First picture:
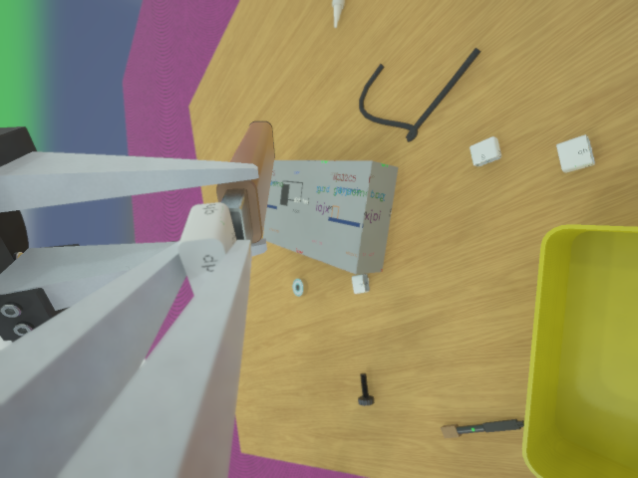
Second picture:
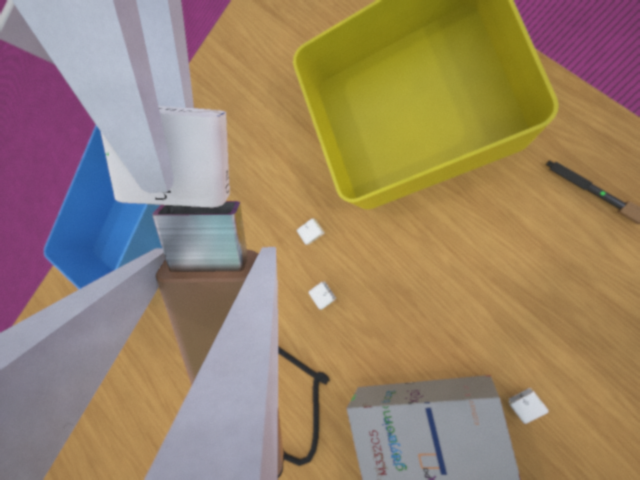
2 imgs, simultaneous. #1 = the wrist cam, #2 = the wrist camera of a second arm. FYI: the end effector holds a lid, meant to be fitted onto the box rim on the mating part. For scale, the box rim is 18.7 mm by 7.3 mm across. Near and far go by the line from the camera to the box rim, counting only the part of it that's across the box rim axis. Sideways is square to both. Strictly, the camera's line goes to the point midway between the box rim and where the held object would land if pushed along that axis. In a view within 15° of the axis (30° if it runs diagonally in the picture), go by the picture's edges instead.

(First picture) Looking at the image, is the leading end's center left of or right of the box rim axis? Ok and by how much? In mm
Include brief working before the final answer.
Leading end at [217, 235], box rim at [233, 235]
Gap along the axis ≈ 4.5 mm
Pushed straight on, it lands at [220, 228]
Its miss has a component of 15.0 px left
Scale that way ≈ 3.39 px/mm
Offset = 15.0 / 3.39 = 4.4 mm
Final answer: left, 4.4 mm
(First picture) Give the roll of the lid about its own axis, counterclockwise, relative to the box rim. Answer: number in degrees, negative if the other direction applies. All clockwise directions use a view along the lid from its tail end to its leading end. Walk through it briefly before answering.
Across its leading end, its midline runs from [199, 238] to [235, 233]
Matched to the box rim, that would run from [198, 237] to [235, 234]
So it's rolled about 2° counterclockwise
Final answer: +2
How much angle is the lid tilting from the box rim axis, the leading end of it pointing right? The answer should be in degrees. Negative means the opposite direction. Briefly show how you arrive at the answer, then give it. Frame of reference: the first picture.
Leading end at [217, 235]
10 mm back along its center line: [213, 256]
If it were straight, that would be at [209, 254]
The difference has a component of 3.8 px right
At about 3.91 px/mm, that's 3.8 / 3.91 = 1.0 mm
Its tail end leans asin(1.0 / 10) = 6° that way, so its leading end points left
Final answer: -6
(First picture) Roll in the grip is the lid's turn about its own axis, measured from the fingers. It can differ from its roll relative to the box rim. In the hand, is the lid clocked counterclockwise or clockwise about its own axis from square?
counterclockwise
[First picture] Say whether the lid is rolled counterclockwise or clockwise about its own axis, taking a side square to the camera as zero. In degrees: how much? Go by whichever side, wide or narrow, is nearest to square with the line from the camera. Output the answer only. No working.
counterclockwise, 21°
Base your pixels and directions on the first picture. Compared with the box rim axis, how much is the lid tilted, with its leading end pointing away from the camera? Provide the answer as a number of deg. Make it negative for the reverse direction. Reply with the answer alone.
-3
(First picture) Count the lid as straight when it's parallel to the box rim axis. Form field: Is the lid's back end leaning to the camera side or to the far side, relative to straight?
The back end leans 3° to the far side.
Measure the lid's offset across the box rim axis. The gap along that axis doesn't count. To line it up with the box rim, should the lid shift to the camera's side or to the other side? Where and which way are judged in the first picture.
the other side
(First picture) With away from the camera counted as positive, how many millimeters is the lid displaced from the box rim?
-1.0 mm
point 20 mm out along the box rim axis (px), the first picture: [221, 274]
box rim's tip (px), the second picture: [197, 208]
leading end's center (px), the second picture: [175, 196]
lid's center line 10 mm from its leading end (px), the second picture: [169, 149]
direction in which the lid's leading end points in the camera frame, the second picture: [-0.08, 0.88, 0.46]
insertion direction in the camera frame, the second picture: [0.00, 0.85, 0.52]
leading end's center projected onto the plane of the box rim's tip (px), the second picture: [180, 215]
